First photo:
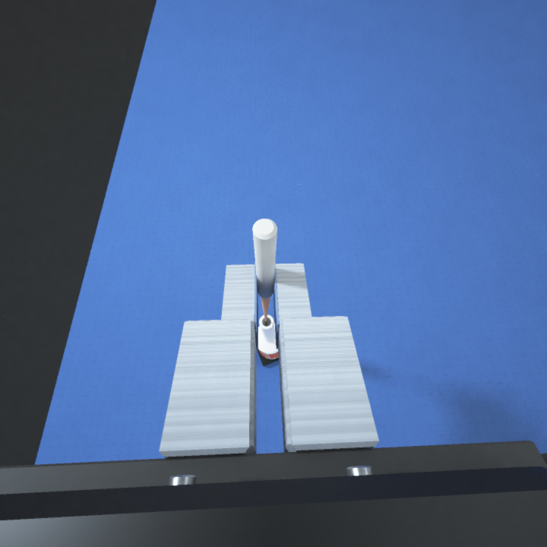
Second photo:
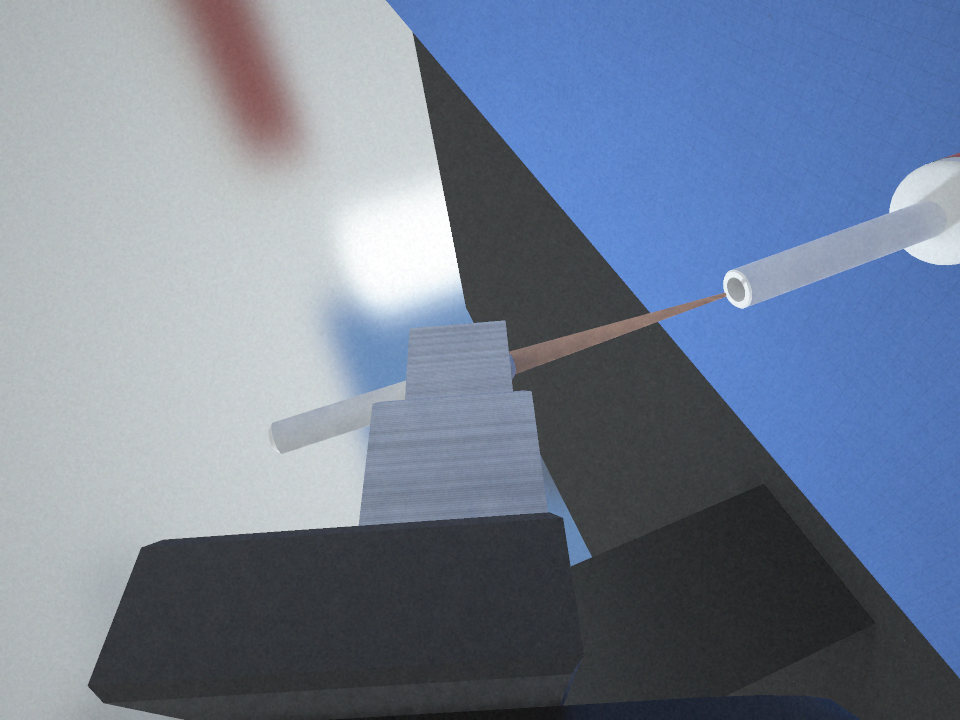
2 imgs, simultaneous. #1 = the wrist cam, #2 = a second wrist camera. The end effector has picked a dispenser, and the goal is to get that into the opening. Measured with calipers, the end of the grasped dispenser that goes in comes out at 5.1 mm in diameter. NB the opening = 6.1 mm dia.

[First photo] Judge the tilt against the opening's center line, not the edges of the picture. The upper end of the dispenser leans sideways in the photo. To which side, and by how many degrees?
Right, 3°

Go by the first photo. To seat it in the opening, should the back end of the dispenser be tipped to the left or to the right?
left
